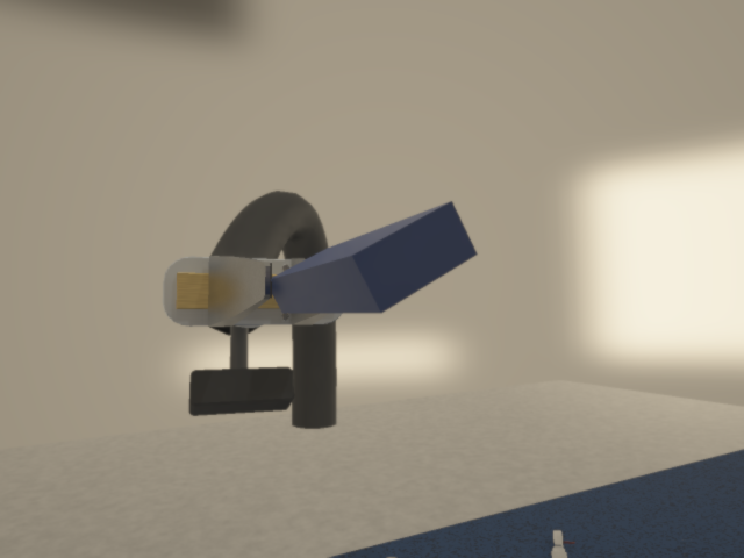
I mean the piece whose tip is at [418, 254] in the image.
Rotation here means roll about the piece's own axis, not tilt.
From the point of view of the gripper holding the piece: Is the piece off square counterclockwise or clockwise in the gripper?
Clockwise
